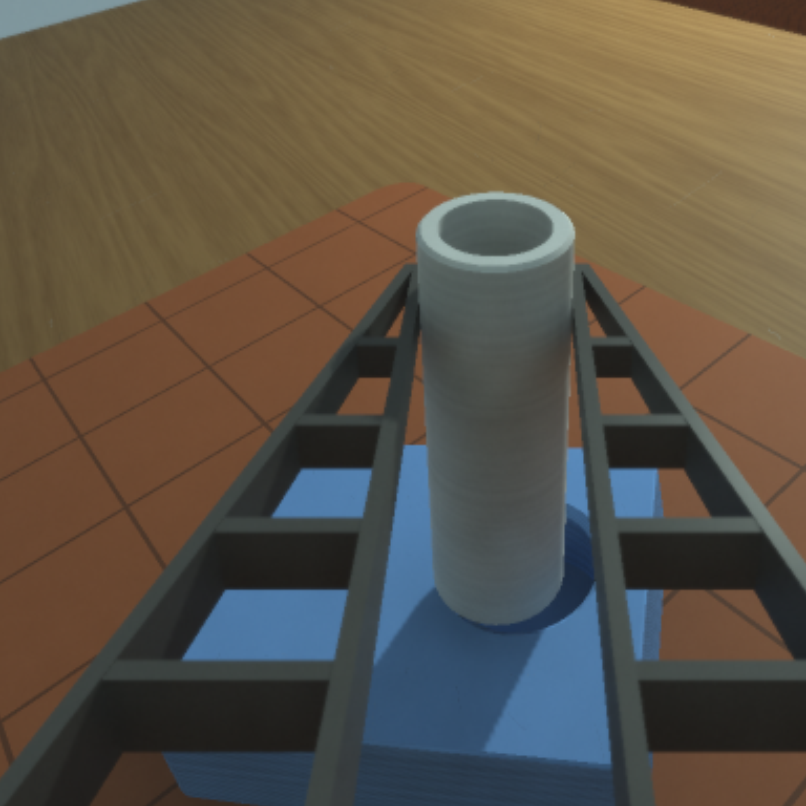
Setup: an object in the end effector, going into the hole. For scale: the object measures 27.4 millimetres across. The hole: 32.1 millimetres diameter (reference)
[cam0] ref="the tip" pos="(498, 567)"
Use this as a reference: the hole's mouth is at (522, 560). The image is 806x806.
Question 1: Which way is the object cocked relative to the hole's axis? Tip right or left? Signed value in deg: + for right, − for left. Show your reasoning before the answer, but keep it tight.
Tip at (498, 567)
50 mm back along its center line: (496, 376)
If it were straight, that would be at (453, 380)
The difference has a component of 42.7 px right
At about 5.37 px/mm, that's 42.7 / 5.37 = 8.0 mm
Its rear end leans asin(8.0 / 50) = 9° that way, so its tip points left
Answer: -9

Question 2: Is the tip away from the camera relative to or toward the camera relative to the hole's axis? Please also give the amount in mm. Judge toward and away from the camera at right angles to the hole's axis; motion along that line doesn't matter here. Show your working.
Tip at (498, 567), hole at (522, 560)
Gap along the axis ≈ 4.9 mm
Pushed straight in, it lands at (502, 583)
Its miss has a component of 16.8 px toward the camera
Scale that way ≈ 3.8 px/mm
Offset = 16.8 / 3.8 = 4.4 mm
Answer: toward, 4.4 mm

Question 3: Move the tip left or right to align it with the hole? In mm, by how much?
right, 5.4 mm
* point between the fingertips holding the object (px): (497, 273)
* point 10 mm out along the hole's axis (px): (515, 527)
